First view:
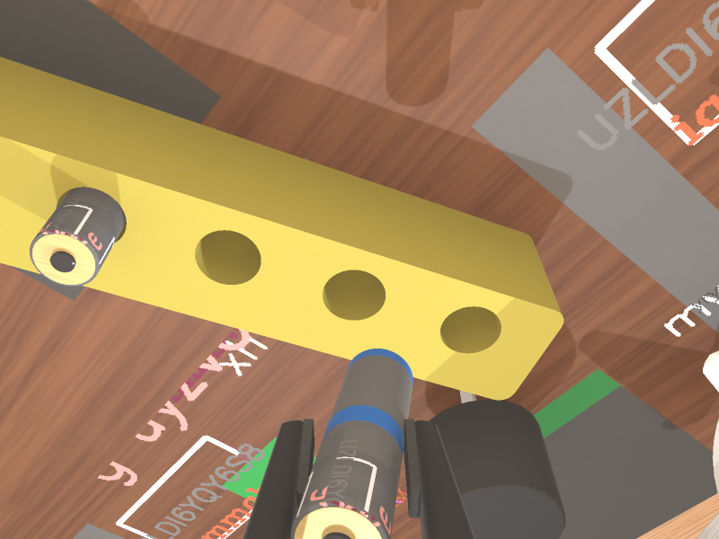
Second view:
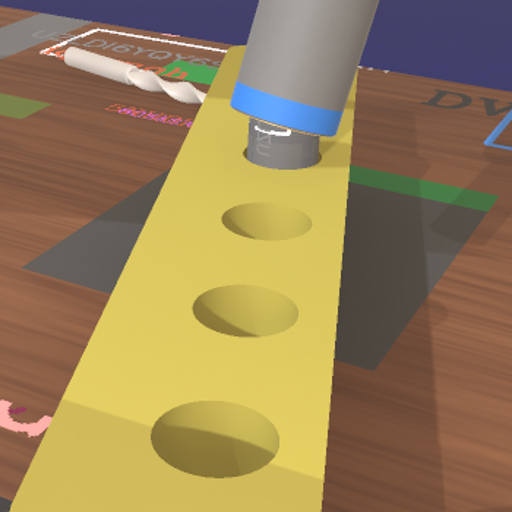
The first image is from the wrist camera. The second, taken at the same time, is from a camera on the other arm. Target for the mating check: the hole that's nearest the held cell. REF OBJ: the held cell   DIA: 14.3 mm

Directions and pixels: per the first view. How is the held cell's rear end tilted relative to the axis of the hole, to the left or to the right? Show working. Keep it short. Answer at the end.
Tip at (379, 378)
30 mm back along its center line: (358, 461)
If it were straight, that would be at (383, 498)
The difference has a component of 24.4 px to the left
At about 5.81 px/mm, that's 24.4 / 5.81 = 4.2 mm
Its rear end leans asin(4.2 / 30) = 8° that way, so its tip points to the right
Final answer: left
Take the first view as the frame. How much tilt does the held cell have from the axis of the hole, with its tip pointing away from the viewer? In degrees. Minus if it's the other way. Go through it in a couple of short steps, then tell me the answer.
If it were straight, the held cell would be seen about 44° from end-on
It's seen about 29° from end-on
Its rear end leans 44 - 29 = 15° toward the viewer, so its tip points away from the viewer
Final answer: 15
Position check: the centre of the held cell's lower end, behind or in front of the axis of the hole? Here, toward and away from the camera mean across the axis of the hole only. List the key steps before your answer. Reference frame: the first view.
The first view: tip at (379, 378), hole at (354, 295)
The second view: tip at (282, 121), hole at (245, 309)
Let g be the gap along the axis, d the offset away from the first view's camera, and s the offset to the right in the first view
s ≈ 5.6 mm
In the first view it looks 17.4 mm out along the axis: 0.6 g + 0.8 d - 0.02 s = 17.4
In the second view it looks 24.6 mm out along the axis: 0.87 g - 0.14 d - 0.47 s = 24.6
Solving: g = 31.1 mm, d = -1.4 mm
Final answer: in front
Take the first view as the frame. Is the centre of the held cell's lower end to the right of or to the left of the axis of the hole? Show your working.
Tip at (379, 378), hole at (354, 295)
Gap along the axis ≈ 31.1 mm
Pushed straight in, it lands at (376, 290)
Its miss has a component of 22.5 px to the right
Scale that way ≈ 4.0 px/mm
Offset = 22.5 / 4.0 = 5.6 mm
Final answer: right
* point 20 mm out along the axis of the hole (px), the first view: (353, 349)
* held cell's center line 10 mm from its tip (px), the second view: (305, 44)
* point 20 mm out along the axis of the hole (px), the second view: (253, 185)
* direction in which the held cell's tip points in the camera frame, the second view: [-0.26, 0.91, 0.33]
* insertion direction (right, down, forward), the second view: [-0.02, 0.85, 0.52]
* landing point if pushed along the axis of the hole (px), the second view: (265, 328)
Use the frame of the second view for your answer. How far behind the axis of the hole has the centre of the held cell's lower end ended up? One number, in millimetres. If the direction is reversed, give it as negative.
-4.9
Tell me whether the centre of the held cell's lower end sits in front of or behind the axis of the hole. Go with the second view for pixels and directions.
in front
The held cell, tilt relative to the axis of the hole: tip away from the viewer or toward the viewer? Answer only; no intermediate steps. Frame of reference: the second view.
toward
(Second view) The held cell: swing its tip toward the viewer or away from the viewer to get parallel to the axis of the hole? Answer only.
away
